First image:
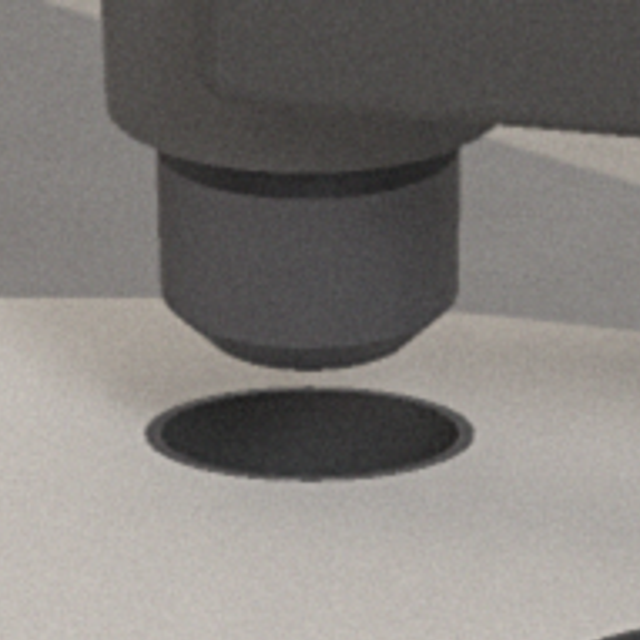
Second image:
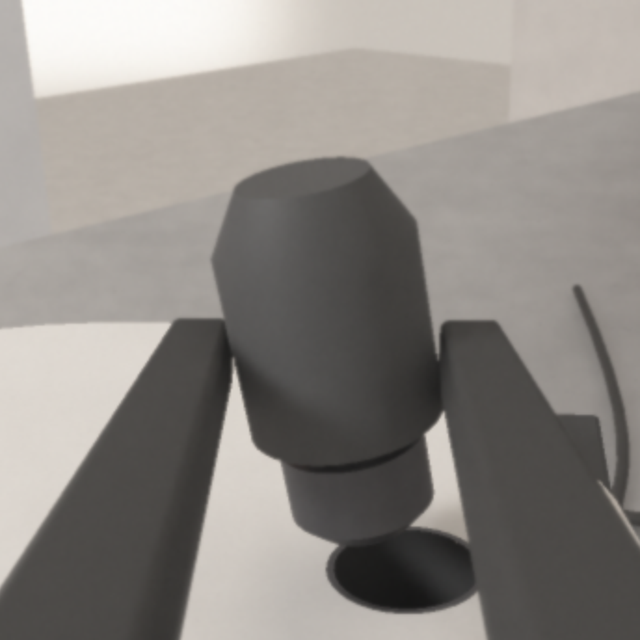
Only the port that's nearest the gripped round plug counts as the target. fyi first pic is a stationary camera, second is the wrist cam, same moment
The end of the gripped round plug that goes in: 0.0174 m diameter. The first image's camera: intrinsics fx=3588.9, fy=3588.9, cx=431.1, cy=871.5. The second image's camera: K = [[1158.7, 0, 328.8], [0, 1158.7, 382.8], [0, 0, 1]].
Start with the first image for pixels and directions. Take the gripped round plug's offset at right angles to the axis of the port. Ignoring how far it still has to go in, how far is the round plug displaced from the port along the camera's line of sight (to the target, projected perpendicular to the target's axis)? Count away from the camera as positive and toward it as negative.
-5.1 mm
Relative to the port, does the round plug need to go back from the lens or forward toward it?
Back from the lens, 5.1 mm.
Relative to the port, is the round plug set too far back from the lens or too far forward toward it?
Too far forward toward the lens, 5.1 mm.
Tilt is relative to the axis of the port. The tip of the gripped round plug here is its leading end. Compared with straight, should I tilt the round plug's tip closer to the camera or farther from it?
Closer to the camera.
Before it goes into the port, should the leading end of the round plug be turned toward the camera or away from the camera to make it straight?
toward
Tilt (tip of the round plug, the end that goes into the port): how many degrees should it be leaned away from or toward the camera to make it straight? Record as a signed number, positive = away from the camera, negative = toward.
-8.6°
